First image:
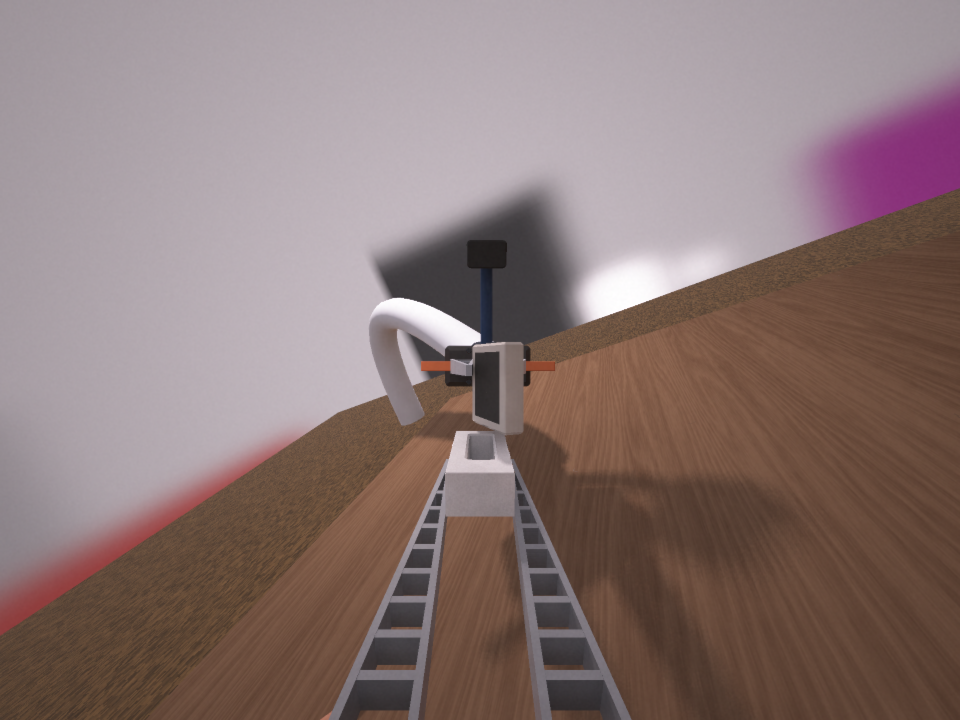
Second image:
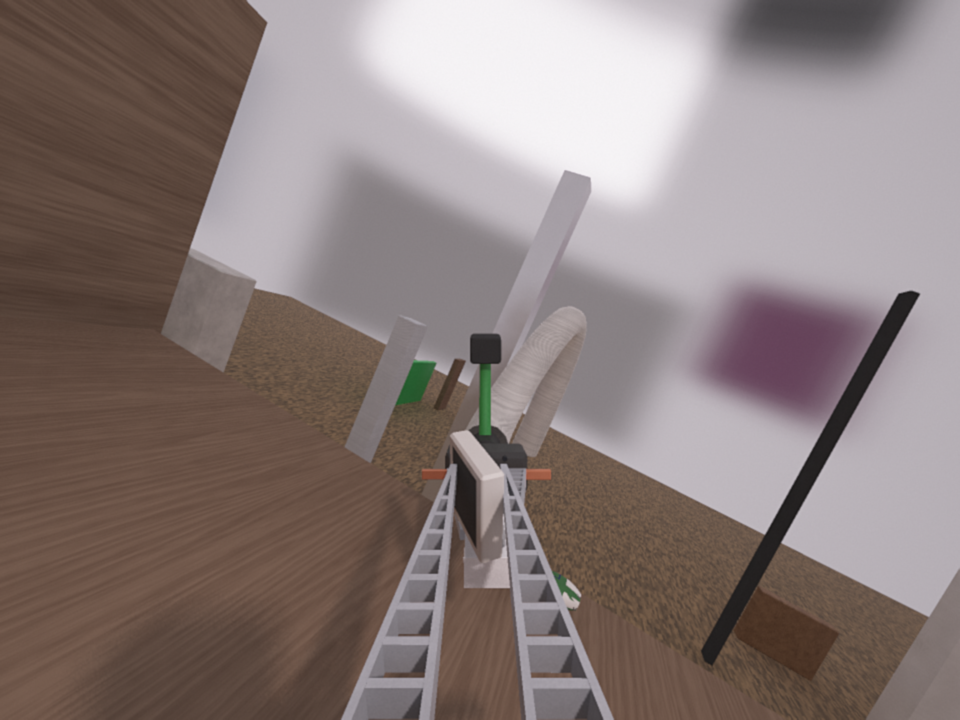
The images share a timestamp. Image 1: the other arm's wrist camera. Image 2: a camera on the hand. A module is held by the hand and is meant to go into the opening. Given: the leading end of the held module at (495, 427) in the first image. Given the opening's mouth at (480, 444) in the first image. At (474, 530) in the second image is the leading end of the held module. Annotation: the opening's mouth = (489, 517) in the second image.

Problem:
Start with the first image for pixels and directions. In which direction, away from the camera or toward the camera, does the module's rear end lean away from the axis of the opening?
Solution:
away

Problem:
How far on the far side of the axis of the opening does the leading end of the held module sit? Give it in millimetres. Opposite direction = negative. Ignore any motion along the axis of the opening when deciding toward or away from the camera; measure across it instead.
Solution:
18.1

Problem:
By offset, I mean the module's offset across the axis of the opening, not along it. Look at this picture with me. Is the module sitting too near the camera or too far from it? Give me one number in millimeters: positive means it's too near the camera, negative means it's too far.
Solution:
-18.1 mm

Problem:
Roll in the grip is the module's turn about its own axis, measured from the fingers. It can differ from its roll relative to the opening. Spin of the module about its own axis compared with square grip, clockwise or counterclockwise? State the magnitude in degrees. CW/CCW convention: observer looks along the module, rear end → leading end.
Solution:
counterclockwise, 22°

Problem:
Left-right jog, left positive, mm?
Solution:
8.3 mm

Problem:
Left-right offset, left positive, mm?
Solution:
-8.3 mm

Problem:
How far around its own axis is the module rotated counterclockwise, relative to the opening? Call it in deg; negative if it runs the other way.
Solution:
22

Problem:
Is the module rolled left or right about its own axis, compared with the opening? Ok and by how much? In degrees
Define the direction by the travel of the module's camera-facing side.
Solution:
right, 22°
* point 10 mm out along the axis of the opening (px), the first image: (480, 426)
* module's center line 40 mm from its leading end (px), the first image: (495, 358)
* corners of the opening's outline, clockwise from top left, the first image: (469, 433), (492, 433), (495, 458), (466, 458)
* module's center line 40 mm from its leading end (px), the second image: (474, 465)
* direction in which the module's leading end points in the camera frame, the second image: [0.00, 0.96, 0.28]
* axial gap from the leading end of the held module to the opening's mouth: 5.2 mm
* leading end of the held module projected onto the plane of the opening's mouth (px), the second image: (474, 538)
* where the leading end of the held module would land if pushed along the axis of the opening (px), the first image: (495, 436)
